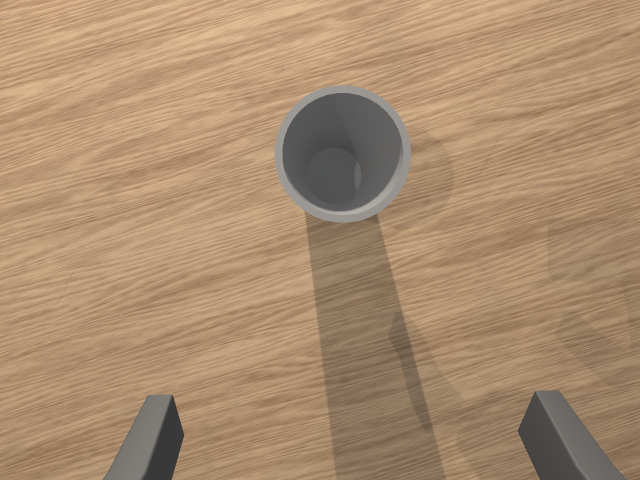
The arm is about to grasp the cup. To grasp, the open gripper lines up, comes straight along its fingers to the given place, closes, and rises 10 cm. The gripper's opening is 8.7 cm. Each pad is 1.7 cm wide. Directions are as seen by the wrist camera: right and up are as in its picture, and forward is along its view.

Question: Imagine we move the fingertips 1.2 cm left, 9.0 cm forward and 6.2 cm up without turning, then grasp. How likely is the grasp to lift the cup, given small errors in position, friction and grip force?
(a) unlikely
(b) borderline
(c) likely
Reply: a
